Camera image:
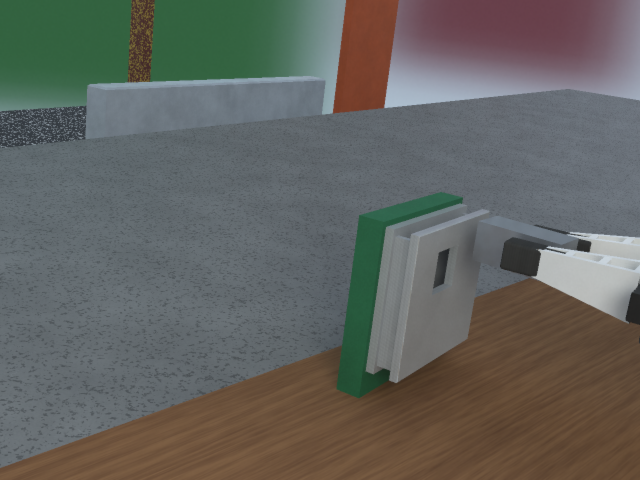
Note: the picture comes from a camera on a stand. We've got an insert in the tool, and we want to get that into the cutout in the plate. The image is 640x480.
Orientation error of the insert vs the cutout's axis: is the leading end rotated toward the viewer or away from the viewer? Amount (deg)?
away, 4°

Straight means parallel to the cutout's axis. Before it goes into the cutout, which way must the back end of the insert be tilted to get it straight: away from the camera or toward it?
The back end must be tilted 4° away from the camera.

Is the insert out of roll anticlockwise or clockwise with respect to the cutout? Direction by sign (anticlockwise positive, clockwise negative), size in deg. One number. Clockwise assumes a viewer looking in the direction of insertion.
0

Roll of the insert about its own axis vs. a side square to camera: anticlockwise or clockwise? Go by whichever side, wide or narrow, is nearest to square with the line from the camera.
anticlockwise

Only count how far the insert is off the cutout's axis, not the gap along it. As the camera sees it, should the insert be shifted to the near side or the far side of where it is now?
the near side

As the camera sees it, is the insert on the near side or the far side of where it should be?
the far side
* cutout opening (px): (445, 269)
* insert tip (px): (484, 237)
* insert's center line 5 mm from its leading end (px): (494, 240)
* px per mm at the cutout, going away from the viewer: 0.9
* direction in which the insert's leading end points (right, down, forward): [-0.77, -0.26, 0.58]

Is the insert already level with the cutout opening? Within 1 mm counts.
no
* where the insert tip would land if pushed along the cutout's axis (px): (461, 231)
